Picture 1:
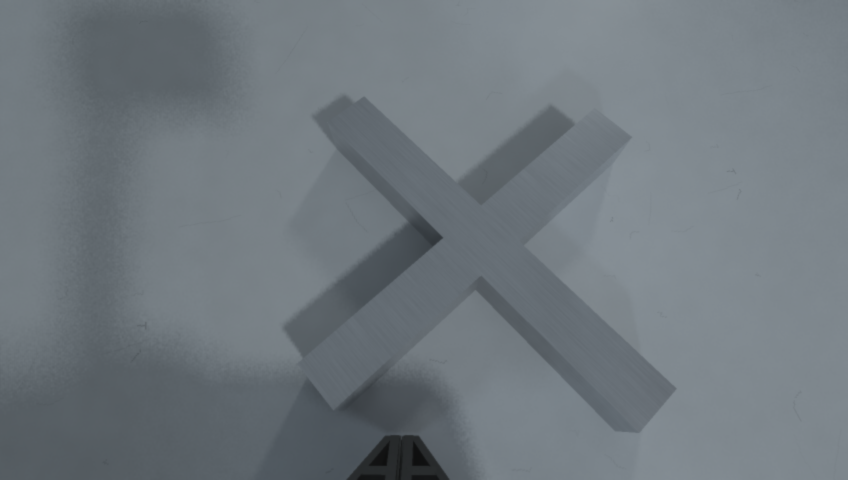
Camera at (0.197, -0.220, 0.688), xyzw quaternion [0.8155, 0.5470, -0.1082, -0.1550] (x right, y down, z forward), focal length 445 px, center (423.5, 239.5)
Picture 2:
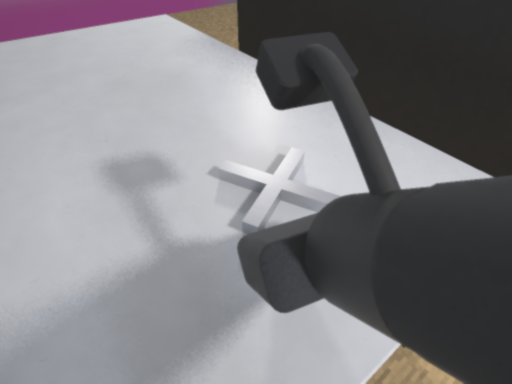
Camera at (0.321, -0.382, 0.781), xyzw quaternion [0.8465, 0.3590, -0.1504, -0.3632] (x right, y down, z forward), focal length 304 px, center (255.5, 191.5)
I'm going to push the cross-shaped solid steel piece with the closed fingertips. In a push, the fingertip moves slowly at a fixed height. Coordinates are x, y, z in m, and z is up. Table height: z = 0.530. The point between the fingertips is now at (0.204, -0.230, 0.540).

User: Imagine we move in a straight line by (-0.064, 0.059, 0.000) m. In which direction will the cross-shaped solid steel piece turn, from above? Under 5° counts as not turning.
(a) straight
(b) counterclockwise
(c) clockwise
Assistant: a
